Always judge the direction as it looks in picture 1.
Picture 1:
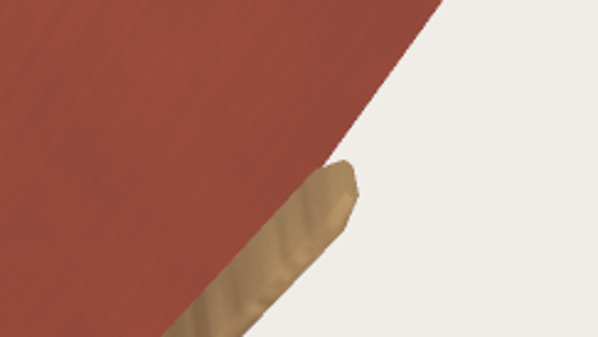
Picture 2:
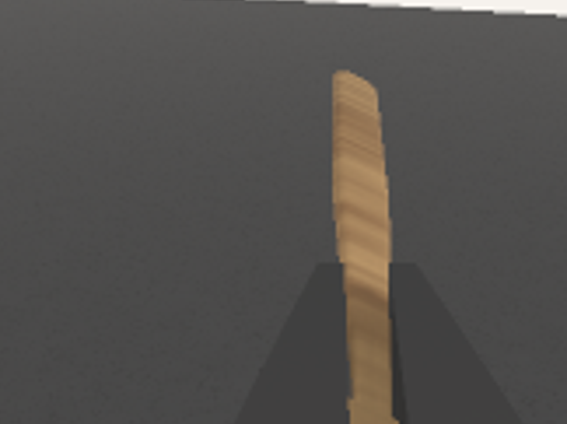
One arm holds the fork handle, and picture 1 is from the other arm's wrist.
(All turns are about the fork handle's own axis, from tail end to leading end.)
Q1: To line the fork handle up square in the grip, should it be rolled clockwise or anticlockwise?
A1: clockwise
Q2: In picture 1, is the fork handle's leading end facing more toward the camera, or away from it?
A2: toward
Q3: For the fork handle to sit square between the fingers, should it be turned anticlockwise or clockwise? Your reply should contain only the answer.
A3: clockwise
